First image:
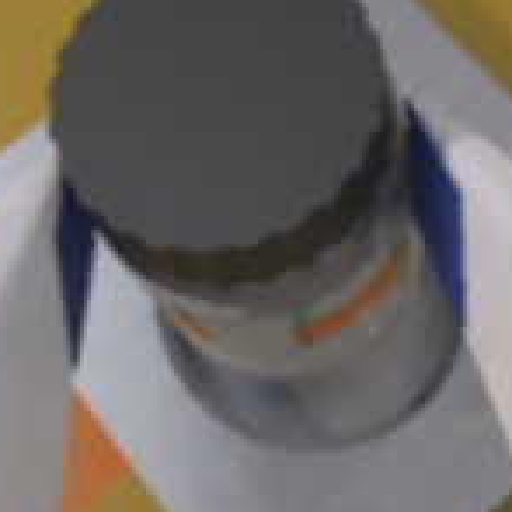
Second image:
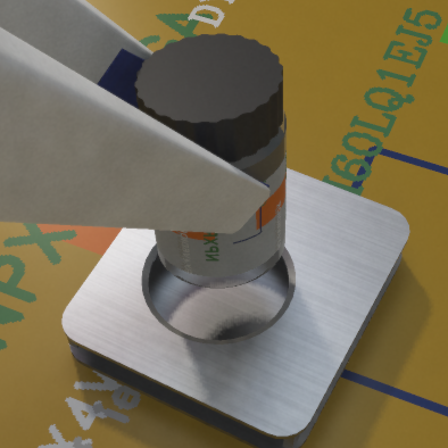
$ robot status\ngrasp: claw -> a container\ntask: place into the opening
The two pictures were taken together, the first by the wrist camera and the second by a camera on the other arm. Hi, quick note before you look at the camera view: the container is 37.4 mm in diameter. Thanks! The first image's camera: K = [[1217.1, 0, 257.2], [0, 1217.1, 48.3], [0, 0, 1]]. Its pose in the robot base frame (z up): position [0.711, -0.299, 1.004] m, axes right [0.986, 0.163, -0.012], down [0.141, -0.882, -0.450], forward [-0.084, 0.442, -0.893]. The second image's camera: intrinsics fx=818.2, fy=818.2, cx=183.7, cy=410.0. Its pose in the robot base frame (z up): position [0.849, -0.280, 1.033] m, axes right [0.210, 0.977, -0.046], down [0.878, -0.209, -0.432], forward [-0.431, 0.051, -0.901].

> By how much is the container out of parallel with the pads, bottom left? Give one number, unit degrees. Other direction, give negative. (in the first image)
-9
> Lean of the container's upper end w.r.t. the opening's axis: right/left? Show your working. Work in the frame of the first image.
Bottom at (291, 252)
50 mm back along its center line: (222, 108)
If it were straight, that would be at (297, 110)
The difference has a component of 74.7 px left
At about 9.43 px/mm, that's 74.7 / 9.43 = 7.9 mm
Its upper end leans asin(7.9 / 50) = 9° that way, so its bottom points right
Final answer: Left
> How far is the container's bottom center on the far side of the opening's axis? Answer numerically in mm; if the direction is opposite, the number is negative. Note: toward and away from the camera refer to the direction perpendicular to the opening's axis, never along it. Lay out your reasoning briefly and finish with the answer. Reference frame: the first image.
The first image: bottom at (291, 252), opening at (311, 289)
The second image: bottom at (221, 245), opening at (218, 277)
Let g be the gap along the axis, d the offset away from the first image's camera, and s the offset to the right in the first image
s ≈ -3.2 mm
In the first image it looks 4.8 mm out along the axis: 0.27 g + 0.96 d + 0.03 s = 4.8
In the second image it looks 9.2 mm out along the axis: 0.57 g + 0.24 d - 0.78 s = 9.2
Solving: g = 10.9 mm, d = 2.0 mm
Final answer: +2.0
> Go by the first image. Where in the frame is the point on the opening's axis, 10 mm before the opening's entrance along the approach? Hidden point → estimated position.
(312, 270)
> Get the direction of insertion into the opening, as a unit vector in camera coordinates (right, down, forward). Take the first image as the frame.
[0.01, 0.45, 0.89]
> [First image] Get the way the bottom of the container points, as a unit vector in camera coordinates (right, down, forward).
[0.17, 0.45, 0.87]
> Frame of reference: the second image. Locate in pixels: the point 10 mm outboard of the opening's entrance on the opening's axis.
(218, 257)
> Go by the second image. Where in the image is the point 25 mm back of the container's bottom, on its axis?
(216, 178)
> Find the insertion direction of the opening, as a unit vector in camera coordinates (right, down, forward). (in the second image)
[0.05, 0.43, 0.90]
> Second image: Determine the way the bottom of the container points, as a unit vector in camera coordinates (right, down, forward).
[0.09, 0.56, 0.82]
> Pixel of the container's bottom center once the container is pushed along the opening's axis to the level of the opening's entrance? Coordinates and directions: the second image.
(221, 267)
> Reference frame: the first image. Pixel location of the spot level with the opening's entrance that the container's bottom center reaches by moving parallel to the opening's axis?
(290, 274)
